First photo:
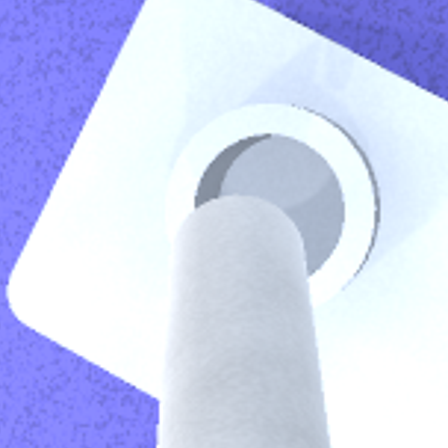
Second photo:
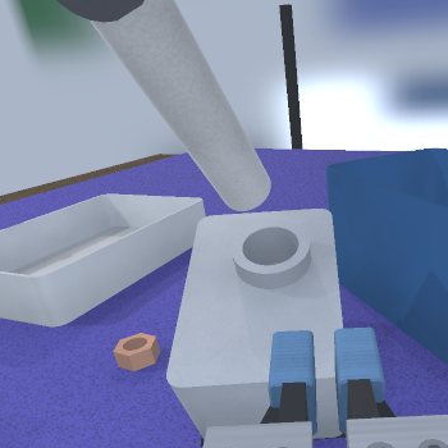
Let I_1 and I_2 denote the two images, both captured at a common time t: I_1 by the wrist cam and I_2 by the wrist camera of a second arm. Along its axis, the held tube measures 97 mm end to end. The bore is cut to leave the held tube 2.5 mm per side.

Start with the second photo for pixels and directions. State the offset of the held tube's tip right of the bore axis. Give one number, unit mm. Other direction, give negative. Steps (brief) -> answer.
Tip at (246, 189), bore at (270, 245)
Gap along the axis ≈ 28.2 mm
Pushed straight in, it lands at (259, 250)
Its miss has a component of 11.7 px left
Scale that way ≈ 2.56 px/mm
Offset = 11.7 / 2.56 = 4.6 mm
Answer: -4.6

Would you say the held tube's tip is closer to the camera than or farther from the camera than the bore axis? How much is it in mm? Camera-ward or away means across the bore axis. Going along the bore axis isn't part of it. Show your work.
Tip at (246, 189), bore at (270, 245)
Gap along the axis ≈ 28.2 mm
Pushed straight in, it lands at (259, 250)
Its miss has a component of 3.1 px closer to the camera
Scale that way ≈ 1.71 px/mm
Offset = 3.1 / 1.71 = 1.8 mm
Answer: 1.8 mm closer

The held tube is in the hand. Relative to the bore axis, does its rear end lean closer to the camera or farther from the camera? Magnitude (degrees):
16° closer

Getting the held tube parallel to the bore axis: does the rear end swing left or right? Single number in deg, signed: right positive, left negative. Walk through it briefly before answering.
Tip at (246, 189)
50 mm back along its center line: (166, 62)
If it were straight, that would be at (211, 21)
The difference has a component of 50.2 px left
At about 4.16 px/mm, that's 50.2 / 4.16 = 12.1 mm
Its rear end leans asin(12.1 / 50) = 14° that way, so its tip points right
Answer: 14
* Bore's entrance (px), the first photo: (268, 211)
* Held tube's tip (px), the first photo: (237, 258)
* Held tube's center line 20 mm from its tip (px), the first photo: (239, 323)
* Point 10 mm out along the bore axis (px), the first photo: (257, 214)
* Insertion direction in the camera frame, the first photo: [0.19, -0.11, 0.98]
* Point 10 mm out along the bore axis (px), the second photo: (267, 225)
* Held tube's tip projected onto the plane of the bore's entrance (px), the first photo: (270, 245)

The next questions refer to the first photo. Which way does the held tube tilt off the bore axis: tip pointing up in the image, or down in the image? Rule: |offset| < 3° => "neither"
Up

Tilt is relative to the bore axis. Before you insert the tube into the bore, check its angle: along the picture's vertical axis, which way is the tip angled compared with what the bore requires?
Up
